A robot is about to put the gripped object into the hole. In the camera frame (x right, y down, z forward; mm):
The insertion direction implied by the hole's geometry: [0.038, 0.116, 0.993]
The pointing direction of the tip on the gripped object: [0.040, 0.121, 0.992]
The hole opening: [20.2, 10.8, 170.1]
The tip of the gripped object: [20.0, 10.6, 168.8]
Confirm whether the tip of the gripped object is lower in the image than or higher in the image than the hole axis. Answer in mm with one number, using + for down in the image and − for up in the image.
0.0

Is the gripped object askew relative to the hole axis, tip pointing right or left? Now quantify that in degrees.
0°

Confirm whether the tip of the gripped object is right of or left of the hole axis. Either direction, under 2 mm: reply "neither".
neither

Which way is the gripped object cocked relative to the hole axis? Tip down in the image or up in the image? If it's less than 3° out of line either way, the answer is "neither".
neither
